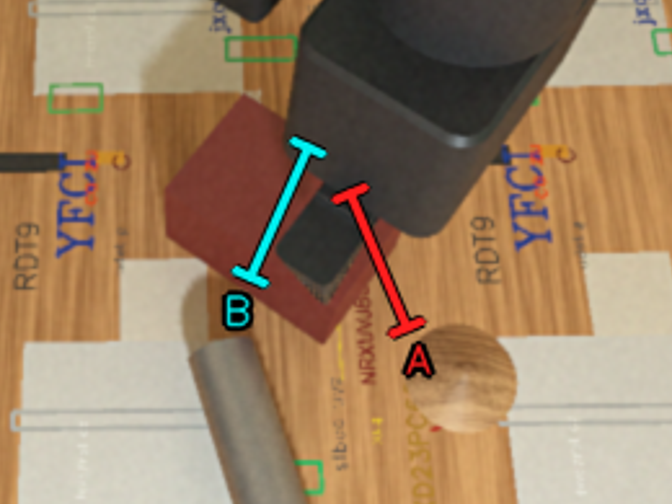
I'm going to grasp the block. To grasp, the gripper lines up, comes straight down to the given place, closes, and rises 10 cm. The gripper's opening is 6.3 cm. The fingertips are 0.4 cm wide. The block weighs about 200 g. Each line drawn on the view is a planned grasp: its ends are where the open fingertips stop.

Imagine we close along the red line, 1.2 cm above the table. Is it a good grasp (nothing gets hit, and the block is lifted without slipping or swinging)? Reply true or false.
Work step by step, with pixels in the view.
Open fingertips: (350, 193) and (406, 327)
Way in: clear.
The fingers overlap it by 3.8 cm from their tips.
They meet a corner or a slope.
That's too steep for friction to hold.
Answer: false
